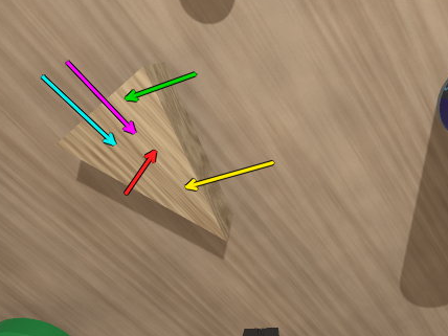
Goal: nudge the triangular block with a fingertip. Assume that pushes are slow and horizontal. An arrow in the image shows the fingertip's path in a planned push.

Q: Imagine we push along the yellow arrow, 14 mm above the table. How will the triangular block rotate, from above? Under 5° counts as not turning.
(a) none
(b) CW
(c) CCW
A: b
